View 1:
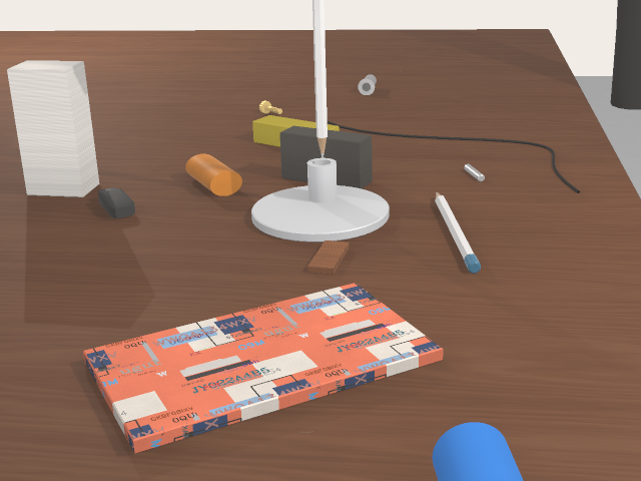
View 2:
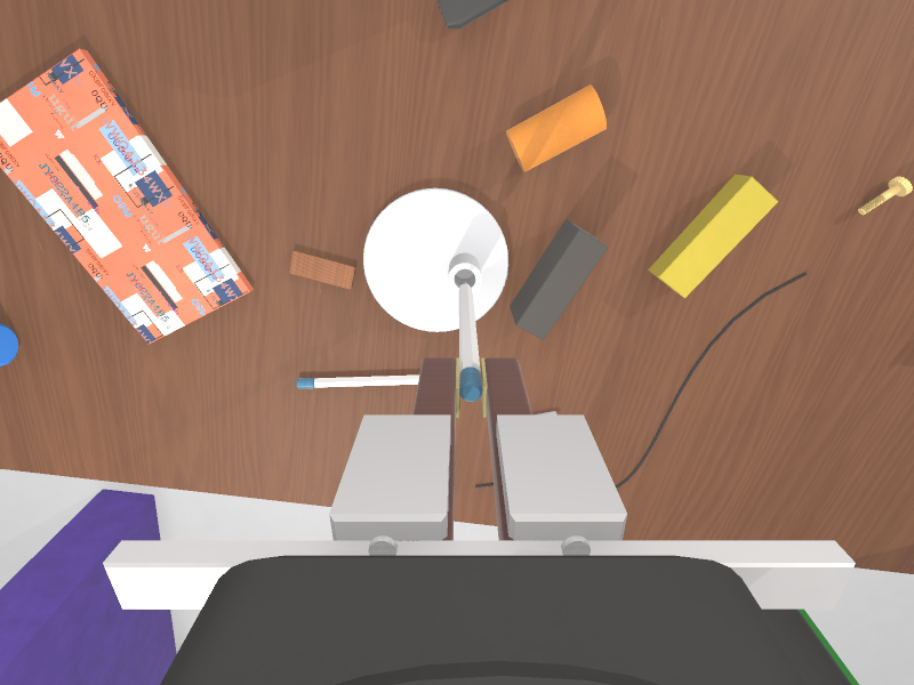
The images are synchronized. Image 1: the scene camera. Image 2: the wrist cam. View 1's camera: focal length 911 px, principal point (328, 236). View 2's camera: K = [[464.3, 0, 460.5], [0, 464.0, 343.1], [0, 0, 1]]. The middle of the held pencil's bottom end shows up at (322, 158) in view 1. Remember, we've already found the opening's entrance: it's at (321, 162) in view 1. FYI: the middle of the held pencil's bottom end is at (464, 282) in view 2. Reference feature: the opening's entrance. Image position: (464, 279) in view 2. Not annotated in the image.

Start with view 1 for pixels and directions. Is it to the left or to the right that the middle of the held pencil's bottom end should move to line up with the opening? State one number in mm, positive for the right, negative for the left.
-0.7
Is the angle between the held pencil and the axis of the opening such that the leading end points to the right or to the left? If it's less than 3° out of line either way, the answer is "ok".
ok
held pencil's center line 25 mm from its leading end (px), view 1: (321, 121)
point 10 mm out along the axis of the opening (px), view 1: (321, 148)
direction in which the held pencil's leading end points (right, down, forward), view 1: [0.02, 0.93, 0.38]
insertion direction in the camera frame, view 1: [0.03, 0.92, 0.38]
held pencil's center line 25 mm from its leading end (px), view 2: (465, 295)
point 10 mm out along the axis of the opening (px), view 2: (465, 284)
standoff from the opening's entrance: 3.0 mm
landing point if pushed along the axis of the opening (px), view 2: (464, 280)
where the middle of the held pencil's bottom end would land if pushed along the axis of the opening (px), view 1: (322, 162)
